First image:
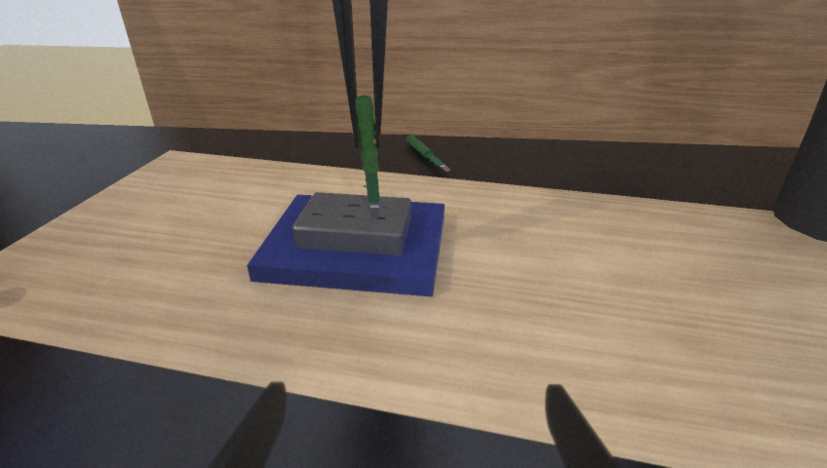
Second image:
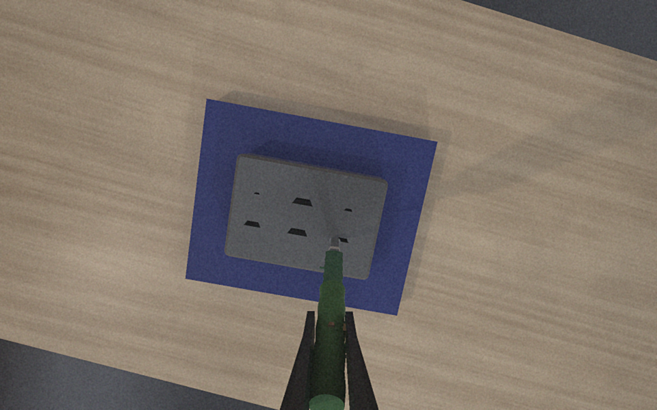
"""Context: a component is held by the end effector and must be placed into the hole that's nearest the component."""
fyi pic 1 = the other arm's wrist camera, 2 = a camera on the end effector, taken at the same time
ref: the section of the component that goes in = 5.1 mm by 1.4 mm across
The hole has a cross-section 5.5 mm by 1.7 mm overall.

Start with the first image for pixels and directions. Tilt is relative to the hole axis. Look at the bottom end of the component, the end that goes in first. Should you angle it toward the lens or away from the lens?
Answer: toward
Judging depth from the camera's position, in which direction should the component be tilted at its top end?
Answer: Away from the camera's position
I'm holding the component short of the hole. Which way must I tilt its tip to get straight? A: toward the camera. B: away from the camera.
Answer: A
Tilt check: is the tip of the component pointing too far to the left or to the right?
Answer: right
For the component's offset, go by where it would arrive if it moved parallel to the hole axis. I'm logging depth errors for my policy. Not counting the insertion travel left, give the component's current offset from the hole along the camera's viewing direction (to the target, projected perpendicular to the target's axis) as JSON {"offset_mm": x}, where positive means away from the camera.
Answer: {"offset_mm": 0.8}
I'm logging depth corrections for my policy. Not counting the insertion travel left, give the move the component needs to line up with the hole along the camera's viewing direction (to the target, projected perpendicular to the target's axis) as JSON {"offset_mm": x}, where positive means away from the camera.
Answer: {"offset_mm": -0.8}
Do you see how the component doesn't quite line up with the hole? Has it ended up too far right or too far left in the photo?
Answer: It's ended up too far left.
